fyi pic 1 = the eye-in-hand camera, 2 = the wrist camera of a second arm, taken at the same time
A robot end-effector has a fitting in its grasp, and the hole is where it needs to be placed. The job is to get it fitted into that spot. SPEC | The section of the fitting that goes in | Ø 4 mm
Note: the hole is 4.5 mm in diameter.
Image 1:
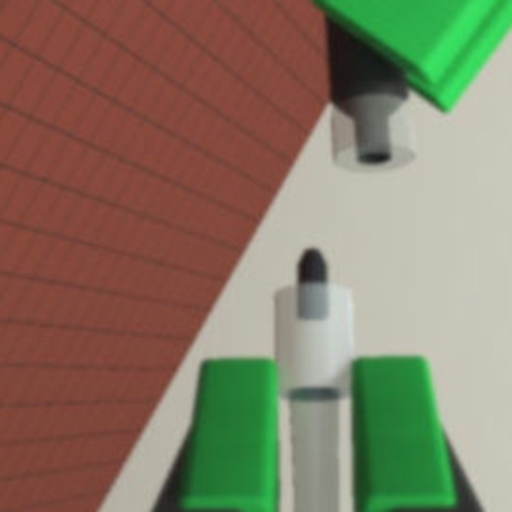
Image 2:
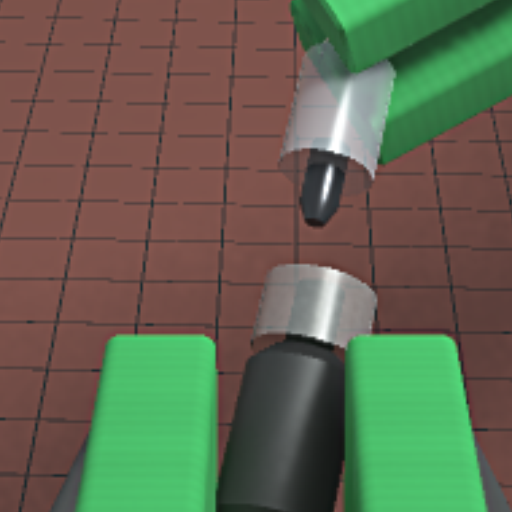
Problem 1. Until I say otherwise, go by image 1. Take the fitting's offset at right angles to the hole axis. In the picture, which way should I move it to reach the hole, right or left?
right
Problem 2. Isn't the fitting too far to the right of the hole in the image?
No
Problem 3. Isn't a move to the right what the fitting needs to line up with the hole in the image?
Yes
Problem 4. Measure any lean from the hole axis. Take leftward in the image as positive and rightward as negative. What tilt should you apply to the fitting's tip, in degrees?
2°
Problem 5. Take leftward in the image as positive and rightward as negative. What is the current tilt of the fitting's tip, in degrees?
-2°
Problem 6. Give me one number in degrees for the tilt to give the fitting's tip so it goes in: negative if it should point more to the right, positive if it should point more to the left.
+2°
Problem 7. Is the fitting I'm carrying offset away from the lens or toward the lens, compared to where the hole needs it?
It's offset away from the lens.
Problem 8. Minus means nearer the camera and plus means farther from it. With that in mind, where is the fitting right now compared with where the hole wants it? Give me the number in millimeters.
+4.1 mm
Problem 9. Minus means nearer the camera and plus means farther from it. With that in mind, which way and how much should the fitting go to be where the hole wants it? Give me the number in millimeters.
-4.1 mm
